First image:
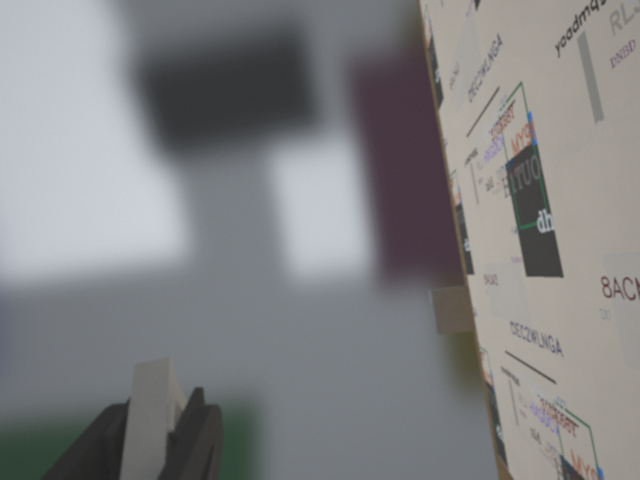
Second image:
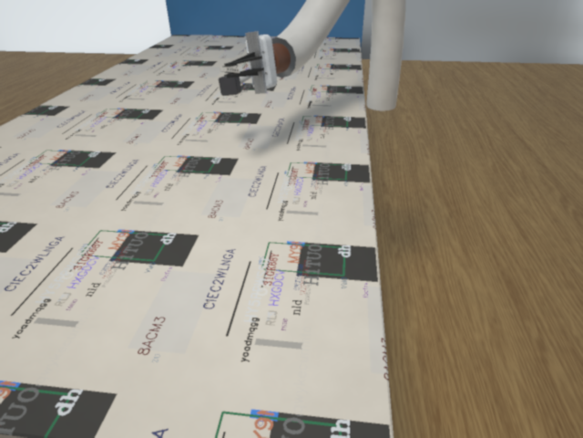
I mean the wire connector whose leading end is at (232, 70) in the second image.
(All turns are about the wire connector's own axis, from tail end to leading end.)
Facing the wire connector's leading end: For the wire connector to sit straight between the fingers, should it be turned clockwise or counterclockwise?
counterclockwise

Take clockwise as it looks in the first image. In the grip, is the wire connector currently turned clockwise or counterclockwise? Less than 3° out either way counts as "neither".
counterclockwise

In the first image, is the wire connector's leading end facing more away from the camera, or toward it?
away

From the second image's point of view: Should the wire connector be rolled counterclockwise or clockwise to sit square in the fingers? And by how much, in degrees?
15° counterclockwise

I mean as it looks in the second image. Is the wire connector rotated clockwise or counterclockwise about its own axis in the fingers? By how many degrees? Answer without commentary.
15° clockwise
